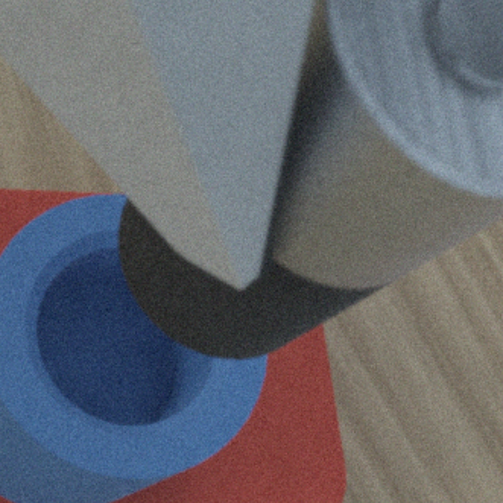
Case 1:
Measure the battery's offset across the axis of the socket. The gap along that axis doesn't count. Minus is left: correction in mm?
-1 mm
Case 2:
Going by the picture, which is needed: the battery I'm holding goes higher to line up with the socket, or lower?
lower
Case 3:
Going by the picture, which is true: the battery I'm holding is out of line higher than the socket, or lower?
higher
